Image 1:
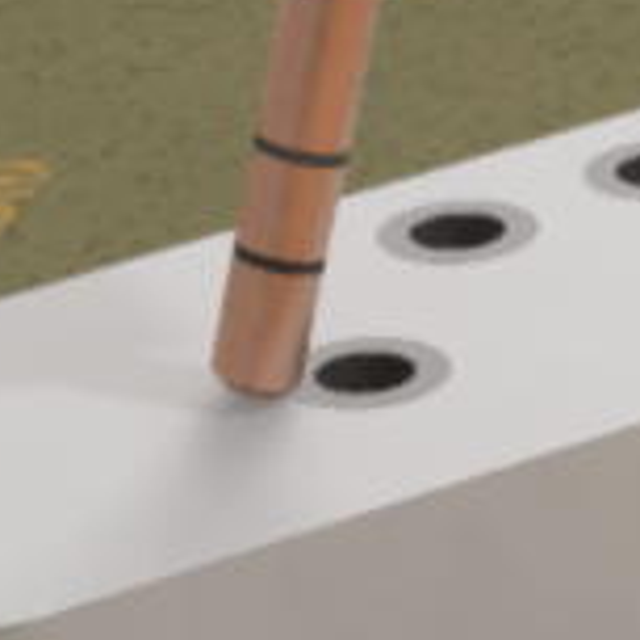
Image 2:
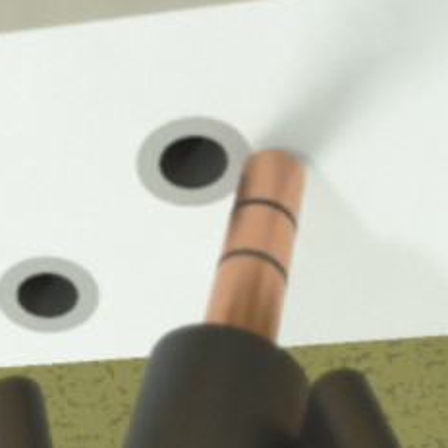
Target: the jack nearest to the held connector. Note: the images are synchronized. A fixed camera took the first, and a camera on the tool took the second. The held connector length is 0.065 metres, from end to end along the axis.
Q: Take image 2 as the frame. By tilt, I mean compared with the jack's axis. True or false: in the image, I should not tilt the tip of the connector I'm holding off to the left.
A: False
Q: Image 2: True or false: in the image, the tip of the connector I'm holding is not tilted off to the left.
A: True
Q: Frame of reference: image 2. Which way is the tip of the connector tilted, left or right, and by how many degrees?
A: Right, 17 degrees
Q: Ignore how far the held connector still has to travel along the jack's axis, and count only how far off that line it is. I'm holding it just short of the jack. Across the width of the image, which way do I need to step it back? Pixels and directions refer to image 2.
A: To the left.
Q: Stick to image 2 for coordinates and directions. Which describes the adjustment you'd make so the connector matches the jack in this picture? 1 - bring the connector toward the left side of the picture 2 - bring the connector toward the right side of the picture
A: 1
